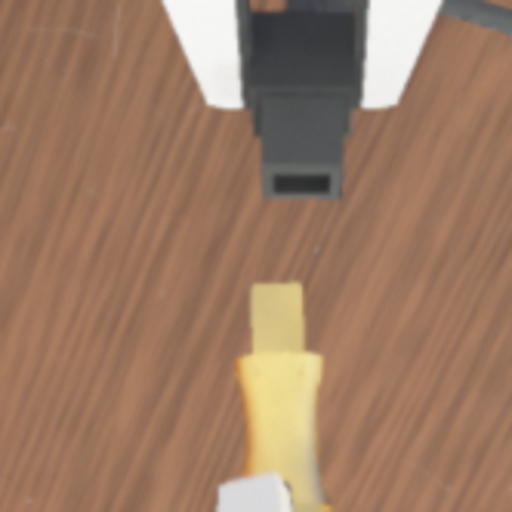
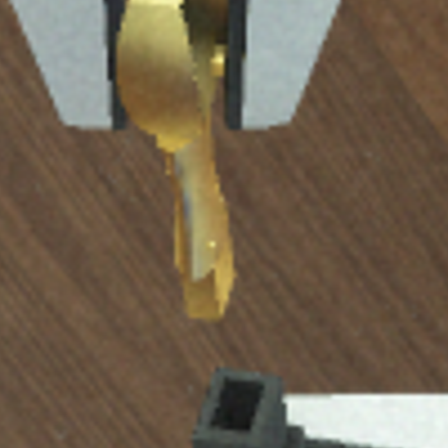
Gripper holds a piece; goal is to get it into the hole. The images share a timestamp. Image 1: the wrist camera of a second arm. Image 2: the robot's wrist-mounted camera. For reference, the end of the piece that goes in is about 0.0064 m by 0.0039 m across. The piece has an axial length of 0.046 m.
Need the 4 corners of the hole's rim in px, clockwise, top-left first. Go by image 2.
(225, 377), (264, 383), (248, 432), (209, 426)

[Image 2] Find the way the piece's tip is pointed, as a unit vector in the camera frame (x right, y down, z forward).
[0.11, 0.54, 0.84]

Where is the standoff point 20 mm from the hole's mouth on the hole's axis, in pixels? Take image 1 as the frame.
(302, 318)

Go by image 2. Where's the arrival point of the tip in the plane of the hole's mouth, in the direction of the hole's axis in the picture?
(223, 380)

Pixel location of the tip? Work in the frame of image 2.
(211, 299)

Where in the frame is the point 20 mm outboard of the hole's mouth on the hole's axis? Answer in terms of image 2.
(221, 291)

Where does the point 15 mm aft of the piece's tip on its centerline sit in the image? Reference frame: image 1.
(280, 396)

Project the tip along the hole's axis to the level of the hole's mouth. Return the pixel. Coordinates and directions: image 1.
(278, 194)

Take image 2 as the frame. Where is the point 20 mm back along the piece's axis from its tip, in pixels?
(193, 176)

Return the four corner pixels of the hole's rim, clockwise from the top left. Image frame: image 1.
(274, 174), (330, 174), (329, 194), (274, 193)

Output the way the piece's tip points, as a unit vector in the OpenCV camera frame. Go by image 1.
[-0.04, -0.89, 0.46]

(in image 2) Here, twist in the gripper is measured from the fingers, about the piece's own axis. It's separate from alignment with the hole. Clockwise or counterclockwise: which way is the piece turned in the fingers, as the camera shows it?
clockwise

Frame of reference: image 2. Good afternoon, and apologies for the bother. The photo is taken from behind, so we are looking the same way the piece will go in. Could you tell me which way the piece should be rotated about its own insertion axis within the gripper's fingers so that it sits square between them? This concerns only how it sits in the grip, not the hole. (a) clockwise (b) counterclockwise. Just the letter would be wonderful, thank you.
b

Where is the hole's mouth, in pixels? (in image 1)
(302, 184)

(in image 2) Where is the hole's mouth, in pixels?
(237, 404)

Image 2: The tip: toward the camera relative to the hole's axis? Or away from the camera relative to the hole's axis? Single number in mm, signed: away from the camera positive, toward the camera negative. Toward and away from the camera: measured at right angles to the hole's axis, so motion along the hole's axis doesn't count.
3.9

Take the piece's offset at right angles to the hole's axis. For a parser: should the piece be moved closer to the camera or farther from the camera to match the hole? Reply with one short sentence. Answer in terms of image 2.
It should be moved closer to the camera.

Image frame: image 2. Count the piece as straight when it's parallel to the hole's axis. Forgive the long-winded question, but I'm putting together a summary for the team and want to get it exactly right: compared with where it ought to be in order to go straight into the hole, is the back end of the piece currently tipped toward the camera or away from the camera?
Toward

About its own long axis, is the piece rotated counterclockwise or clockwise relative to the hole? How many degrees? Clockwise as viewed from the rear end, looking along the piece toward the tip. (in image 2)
1.3° counterclockwise

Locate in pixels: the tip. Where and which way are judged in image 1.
(277, 289)
